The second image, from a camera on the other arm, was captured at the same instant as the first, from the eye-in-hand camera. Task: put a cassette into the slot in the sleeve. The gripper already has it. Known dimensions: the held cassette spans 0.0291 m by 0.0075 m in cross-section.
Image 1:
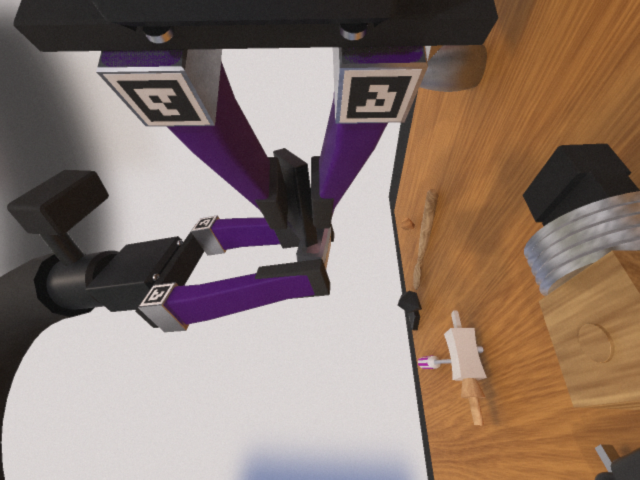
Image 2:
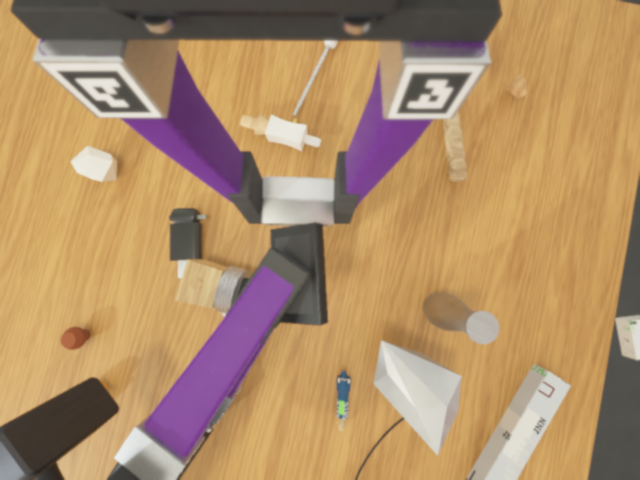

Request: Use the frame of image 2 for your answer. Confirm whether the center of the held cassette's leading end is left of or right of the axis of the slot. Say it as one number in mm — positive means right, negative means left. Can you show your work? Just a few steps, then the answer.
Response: Leading end at (295, 226), slot at (298, 224)
Gap along the axis ≈ 1.6 mm
Pushed straight in, it lands at (295, 223)
Its miss has a component of 2.5 px left
Scale that way ≈ 1.93 px/mm
Offset = 2.5 / 1.93 = 1.3 mm
=> -1.3
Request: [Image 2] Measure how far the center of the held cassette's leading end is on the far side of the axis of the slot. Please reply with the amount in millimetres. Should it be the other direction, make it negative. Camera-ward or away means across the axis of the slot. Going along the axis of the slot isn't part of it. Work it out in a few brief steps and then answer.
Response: Image 2: leading end at (295, 226), slot at (298, 224)
Image 1: leading end at (301, 233), slot at (314, 235)
Let g be the gap along the axis, d the offset away from image 2's camera, and s the offset to the right in image 2
s ≈ -1.3 mm
In image 2 it looks 0.9 mm out along the axis: 1.0 g + 0.09 d = 0.9
In image 1 it looks -7.6 mm across the axis (right is positive): 0.98 d + 0.21 s = -7.6
Solving: g = 1.6 mm, d = -7.5 mm
=> -7.5
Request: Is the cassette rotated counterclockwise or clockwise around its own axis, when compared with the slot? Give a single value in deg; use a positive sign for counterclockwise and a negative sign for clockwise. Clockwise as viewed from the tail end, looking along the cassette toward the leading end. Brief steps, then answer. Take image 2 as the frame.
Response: Across its leading end, its midline runs from (274, 230) to (319, 222)
Matched to the slot, that would run from (266, 227) to (324, 225)
So it's rolled about 37° counterclockwise
=> 37
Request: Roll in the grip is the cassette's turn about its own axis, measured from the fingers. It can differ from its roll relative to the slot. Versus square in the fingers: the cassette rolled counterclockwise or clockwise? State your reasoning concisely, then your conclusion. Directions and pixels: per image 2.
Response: Across its leading end, its midline runs from (274, 230) to (319, 222)
Square in the fingers, that would run from (267, 228) to (324, 224)
So it's rolled about 27° counterclockwise
=> Counterclockwise
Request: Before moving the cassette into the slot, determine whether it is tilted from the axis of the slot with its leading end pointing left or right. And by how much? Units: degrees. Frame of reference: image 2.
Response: Left, 4°
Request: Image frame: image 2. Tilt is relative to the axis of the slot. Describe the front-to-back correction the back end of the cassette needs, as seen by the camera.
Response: Leaning away from the camera
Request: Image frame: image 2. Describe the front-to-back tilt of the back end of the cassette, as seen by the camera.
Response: Leaning toward the camera
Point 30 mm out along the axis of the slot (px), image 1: (312, 192)
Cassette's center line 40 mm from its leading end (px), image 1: (291, 171)
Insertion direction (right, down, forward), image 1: [0.03, 0.75, 0.66]
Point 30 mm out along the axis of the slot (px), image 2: (297, 281)
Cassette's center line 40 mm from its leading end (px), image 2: (299, 306)
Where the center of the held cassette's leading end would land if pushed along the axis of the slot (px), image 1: (302, 235)
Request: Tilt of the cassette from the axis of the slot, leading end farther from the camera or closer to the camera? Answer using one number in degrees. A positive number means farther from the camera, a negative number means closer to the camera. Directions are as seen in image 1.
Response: -5
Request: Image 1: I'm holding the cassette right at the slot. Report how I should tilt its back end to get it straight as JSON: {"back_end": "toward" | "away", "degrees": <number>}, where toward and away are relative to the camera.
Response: {"back_end": "toward", "degrees": 5}
